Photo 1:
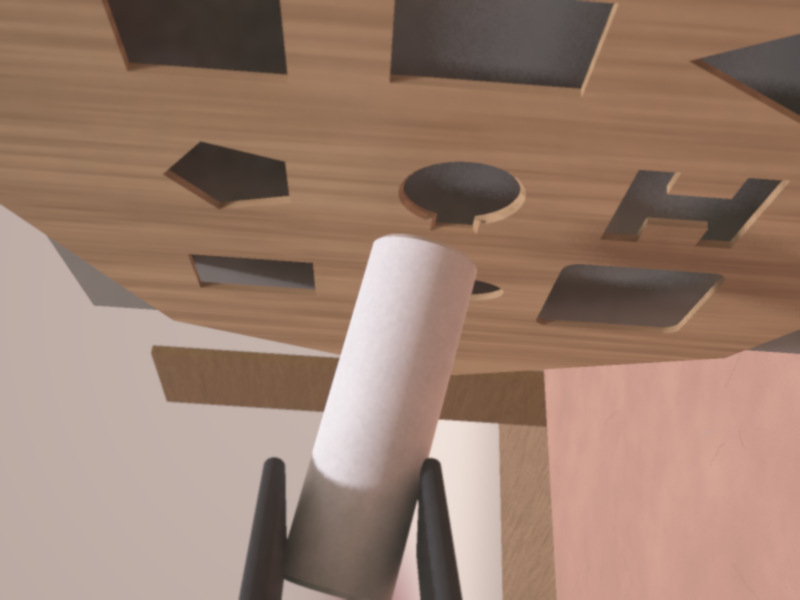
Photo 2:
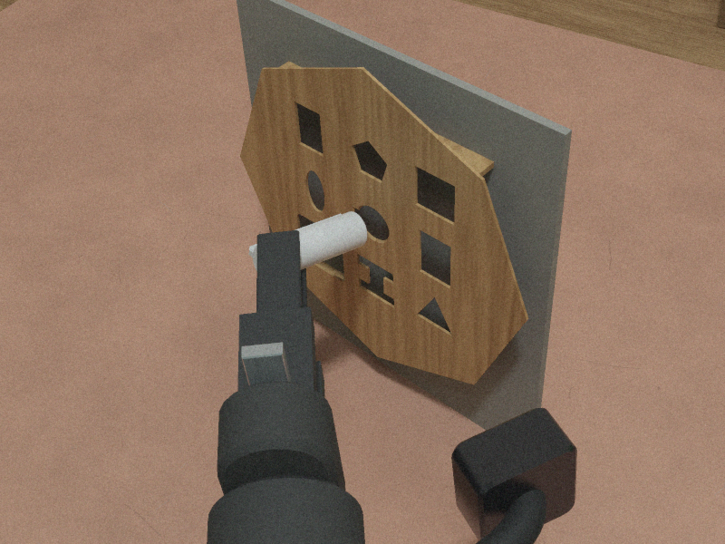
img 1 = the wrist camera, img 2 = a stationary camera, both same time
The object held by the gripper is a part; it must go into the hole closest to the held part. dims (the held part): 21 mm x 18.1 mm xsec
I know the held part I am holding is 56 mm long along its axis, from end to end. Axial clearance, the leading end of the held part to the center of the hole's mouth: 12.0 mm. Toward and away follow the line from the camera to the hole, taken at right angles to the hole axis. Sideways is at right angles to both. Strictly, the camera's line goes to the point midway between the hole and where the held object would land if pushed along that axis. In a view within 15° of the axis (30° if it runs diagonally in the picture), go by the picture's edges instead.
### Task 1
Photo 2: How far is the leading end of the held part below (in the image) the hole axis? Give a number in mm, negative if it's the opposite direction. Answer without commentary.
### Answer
-3.2
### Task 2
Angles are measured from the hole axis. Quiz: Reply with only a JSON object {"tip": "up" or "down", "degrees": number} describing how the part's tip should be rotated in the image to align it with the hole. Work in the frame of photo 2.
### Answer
{"tip": "up", "degrees": 13.9}
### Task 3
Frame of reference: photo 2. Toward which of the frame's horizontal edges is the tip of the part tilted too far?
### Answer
Toward the bottom edge
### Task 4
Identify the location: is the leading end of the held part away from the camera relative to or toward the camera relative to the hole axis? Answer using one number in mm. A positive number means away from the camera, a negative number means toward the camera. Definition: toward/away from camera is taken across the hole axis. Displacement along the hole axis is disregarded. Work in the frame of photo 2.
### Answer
-4.8
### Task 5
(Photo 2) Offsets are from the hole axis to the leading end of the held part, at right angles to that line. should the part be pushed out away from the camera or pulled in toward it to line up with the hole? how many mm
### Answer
pushed out away from the camera, 4.8 mm
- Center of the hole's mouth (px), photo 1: (461, 195)
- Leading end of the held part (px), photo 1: (426, 253)
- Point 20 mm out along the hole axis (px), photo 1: (458, 300)
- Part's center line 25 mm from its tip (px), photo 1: (387, 395)
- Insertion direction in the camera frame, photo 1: [0.05, -0.92, 0.40]
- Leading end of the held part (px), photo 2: (356, 228)
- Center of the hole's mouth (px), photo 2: (372, 224)
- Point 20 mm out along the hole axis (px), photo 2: (345, 245)
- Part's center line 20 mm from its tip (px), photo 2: (324, 240)
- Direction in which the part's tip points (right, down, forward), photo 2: [0.77, -0.31, 0.56]
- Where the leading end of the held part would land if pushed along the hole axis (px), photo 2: (372, 216)
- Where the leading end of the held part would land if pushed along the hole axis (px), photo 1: (429, 192)
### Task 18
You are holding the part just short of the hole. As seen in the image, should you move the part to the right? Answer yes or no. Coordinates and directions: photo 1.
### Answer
Yes
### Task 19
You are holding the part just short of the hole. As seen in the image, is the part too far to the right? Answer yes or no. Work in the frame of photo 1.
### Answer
No
